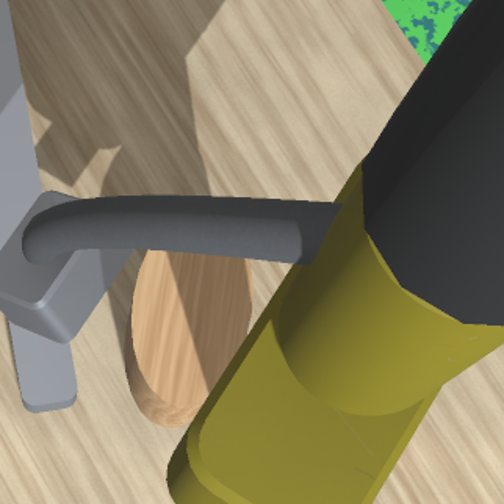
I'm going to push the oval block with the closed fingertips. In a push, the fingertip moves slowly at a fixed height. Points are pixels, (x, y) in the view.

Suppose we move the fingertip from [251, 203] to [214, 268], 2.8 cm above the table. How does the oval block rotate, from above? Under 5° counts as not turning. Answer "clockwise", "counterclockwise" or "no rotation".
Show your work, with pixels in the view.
In the view, it goes mostly down.
The center of mass is at [185, 320]. Projected to the push's height, it's at [188, 314].
The push's line passes through the center of mass.
Pushing down, through the center of mass, slides it with almost no turn.
Answer: no rotation
